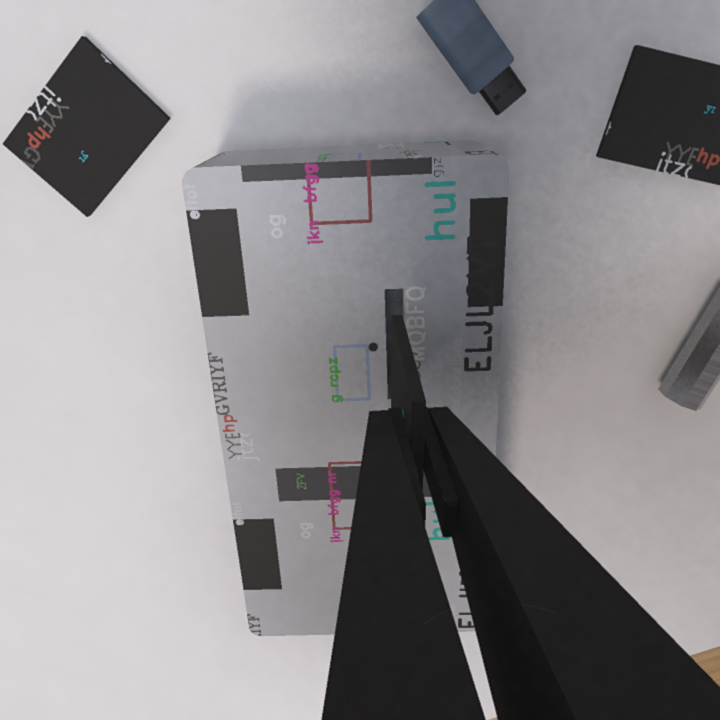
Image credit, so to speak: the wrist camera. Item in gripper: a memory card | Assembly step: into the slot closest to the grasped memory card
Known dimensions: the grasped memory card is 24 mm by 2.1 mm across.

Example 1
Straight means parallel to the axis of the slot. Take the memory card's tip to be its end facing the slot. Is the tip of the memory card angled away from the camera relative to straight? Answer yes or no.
no
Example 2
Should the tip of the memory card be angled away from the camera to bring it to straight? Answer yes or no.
yes
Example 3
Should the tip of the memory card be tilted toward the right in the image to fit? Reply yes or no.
yes
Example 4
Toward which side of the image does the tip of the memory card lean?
Left
